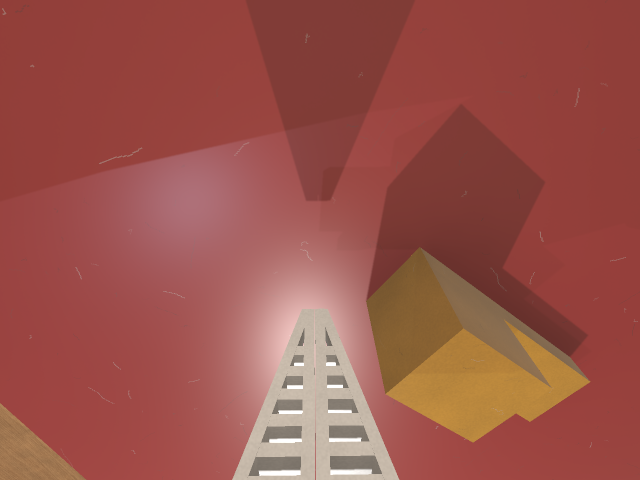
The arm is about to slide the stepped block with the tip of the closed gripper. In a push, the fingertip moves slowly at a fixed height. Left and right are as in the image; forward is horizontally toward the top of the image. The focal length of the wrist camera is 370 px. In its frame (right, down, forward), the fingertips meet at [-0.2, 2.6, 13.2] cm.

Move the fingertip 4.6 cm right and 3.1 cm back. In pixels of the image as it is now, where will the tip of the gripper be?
[430, 374]

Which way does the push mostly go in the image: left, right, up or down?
right

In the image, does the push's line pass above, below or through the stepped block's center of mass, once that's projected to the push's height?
Below it

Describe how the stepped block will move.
It slides, and turns counterclockwise by about 15° (seen from above).

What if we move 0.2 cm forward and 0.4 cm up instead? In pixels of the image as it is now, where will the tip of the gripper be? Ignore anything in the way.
[314, 317]

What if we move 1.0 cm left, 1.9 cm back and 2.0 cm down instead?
[292, 319]
